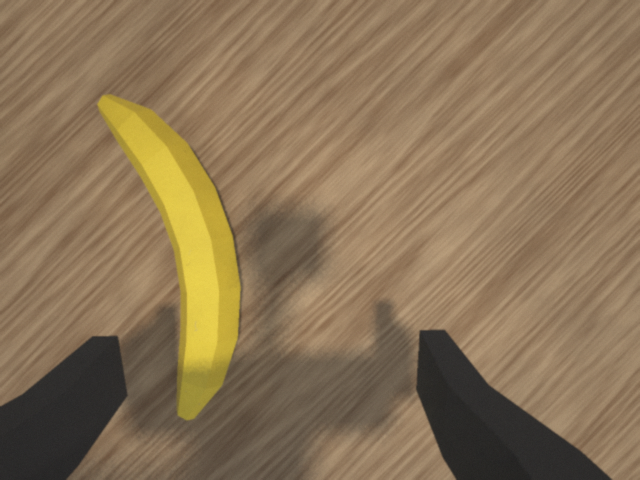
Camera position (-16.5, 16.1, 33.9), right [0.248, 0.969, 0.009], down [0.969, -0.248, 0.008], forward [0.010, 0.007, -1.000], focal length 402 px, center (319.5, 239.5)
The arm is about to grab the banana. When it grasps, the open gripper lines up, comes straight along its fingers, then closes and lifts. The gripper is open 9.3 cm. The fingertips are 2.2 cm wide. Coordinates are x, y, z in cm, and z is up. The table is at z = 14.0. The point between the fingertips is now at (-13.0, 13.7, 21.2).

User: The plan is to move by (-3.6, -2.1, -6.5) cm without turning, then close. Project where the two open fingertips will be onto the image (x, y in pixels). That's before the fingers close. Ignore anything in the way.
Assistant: (127, 259) and (322, 256)

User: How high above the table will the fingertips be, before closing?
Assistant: 0.7 cm

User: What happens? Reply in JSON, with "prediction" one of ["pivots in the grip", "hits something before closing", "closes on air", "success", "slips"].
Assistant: {"prediction": "success"}

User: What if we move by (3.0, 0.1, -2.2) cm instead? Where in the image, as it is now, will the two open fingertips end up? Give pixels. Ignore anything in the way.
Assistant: (173, 423) and (424, 418)
